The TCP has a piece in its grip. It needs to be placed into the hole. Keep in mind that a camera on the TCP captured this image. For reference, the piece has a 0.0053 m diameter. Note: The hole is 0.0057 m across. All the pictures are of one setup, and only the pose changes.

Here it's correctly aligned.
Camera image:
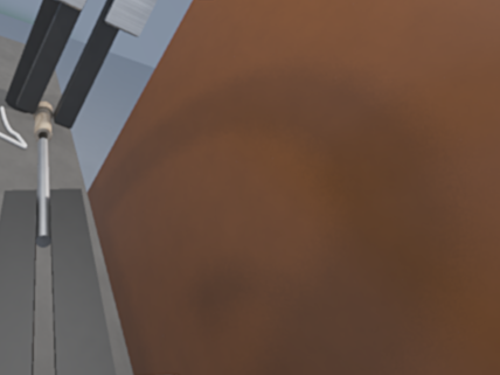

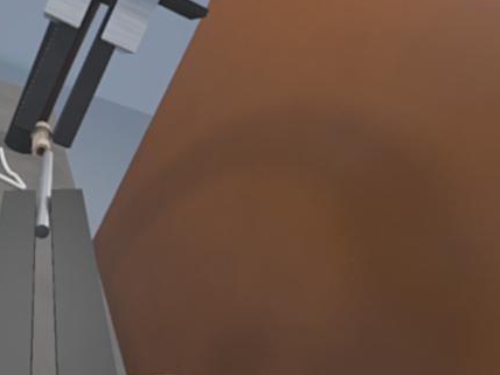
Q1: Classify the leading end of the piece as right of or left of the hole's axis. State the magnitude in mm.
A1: 4 mm right
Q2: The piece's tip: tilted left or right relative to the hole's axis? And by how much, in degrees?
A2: 2.6 degrees right
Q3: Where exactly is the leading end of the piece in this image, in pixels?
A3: (48, 155)
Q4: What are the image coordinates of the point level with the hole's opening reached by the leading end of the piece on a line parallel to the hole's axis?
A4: (48, 153)

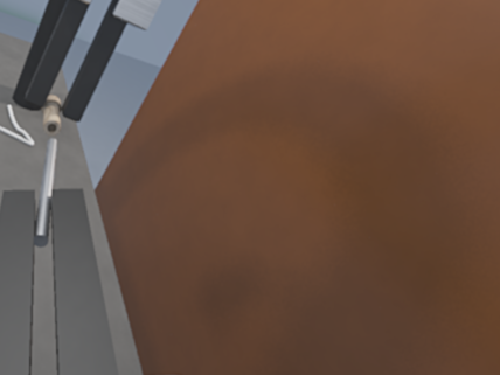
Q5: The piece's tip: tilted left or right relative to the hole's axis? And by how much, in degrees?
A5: 3.9 degrees right
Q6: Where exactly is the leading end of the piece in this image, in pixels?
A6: (52, 142)
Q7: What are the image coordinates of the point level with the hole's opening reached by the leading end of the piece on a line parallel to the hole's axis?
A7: (52, 133)

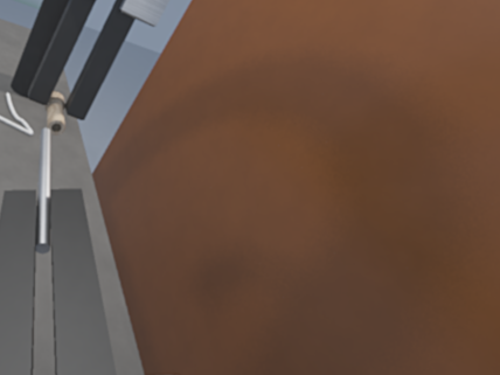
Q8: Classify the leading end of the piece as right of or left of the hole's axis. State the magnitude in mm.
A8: 6 mm left
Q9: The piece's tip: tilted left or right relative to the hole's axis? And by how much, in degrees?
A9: 1.0 degrees right
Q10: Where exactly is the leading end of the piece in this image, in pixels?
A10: (45, 132)
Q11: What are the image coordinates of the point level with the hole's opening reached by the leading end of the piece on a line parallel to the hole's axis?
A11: (45, 126)

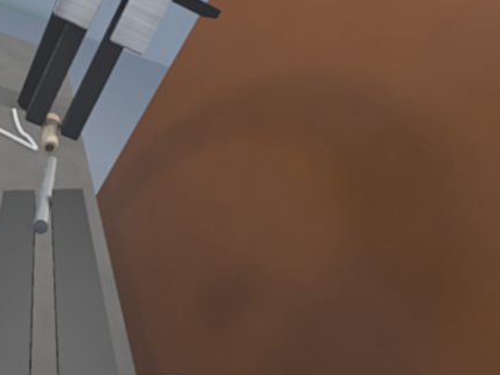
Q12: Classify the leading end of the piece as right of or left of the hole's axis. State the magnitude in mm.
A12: 2 mm right
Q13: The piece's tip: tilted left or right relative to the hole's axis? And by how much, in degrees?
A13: 2.7 degrees right
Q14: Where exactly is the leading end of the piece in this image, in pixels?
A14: (51, 161)
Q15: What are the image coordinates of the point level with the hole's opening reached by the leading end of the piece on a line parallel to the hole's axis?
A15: (52, 146)
